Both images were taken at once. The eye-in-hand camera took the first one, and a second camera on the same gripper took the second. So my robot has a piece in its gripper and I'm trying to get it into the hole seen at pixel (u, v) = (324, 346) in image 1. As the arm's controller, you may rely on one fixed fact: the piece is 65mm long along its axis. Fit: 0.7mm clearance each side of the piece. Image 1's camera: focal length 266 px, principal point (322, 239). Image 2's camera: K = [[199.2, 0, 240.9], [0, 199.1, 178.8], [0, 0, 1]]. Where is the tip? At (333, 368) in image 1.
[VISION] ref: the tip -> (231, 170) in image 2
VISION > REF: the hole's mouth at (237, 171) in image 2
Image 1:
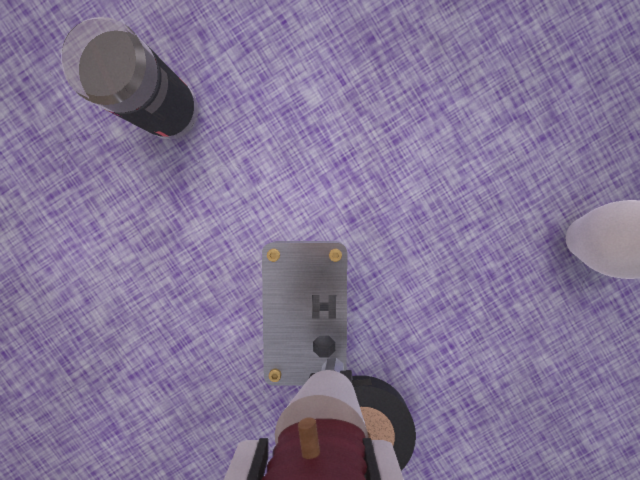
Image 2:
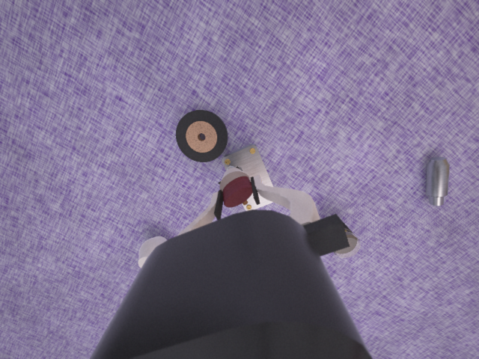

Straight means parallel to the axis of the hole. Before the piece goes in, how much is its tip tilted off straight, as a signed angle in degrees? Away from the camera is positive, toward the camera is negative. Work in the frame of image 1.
+5°
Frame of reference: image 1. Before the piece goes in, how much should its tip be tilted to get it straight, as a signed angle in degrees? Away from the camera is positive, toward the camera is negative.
-5°
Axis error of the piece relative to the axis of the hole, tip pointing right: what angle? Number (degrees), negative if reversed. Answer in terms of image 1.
7
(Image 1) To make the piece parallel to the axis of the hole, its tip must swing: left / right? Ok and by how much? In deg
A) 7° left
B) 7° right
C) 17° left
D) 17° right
A
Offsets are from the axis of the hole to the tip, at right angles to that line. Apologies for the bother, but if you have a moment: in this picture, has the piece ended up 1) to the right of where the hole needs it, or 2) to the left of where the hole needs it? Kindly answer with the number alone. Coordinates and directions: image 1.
1
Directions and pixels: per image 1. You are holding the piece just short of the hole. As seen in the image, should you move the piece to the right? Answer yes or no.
No
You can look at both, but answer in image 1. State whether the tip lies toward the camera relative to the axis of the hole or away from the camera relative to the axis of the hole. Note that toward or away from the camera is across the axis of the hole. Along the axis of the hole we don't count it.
Away
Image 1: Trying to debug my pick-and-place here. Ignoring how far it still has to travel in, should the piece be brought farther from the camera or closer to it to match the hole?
Closer
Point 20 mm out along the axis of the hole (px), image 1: (324, 370)
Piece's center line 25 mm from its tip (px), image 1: (327, 401)
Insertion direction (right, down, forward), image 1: [0.00, -0.07, 1.00]
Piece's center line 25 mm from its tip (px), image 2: (233, 178)
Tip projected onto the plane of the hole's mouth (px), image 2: (231, 168)
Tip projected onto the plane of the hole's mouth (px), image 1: (332, 358)
